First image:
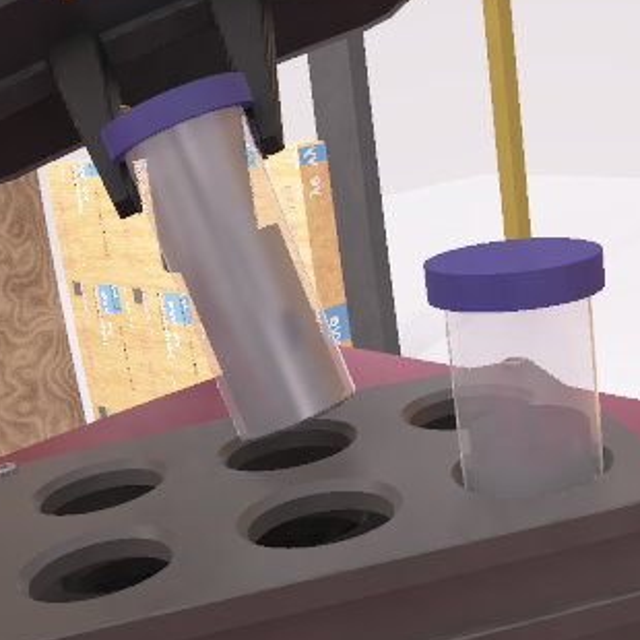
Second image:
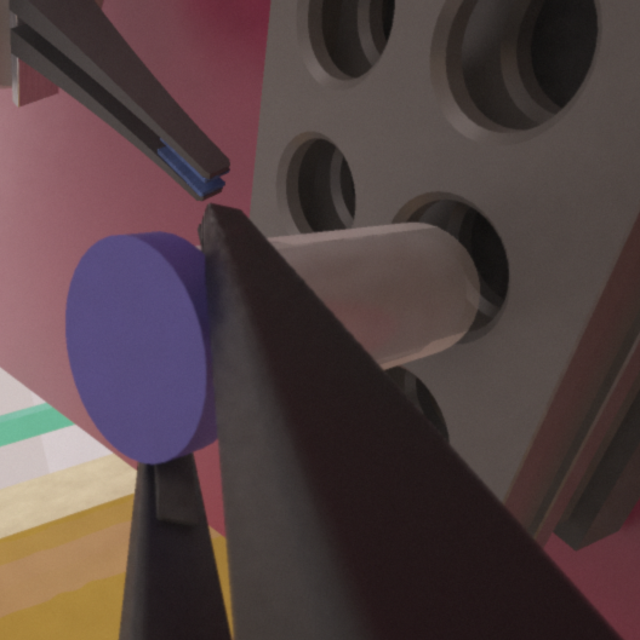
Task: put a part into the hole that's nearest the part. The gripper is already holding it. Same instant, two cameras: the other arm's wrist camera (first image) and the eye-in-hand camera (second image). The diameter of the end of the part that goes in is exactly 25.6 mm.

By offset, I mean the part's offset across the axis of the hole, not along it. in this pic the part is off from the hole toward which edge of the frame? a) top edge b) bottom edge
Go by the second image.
b
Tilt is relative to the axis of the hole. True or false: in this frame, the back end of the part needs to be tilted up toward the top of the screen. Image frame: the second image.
False
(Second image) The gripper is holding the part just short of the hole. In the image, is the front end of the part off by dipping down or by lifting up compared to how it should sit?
down
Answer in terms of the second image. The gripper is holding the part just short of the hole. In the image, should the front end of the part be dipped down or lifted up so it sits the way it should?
up
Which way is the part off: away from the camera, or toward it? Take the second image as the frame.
away
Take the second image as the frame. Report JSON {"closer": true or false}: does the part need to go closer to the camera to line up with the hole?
{"closer": true}
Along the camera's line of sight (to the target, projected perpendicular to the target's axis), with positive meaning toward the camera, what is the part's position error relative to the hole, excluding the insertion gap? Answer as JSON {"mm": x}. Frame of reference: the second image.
{"mm": -2.6}
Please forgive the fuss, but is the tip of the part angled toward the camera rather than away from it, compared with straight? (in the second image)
No
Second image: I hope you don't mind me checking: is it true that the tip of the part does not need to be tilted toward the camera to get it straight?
No
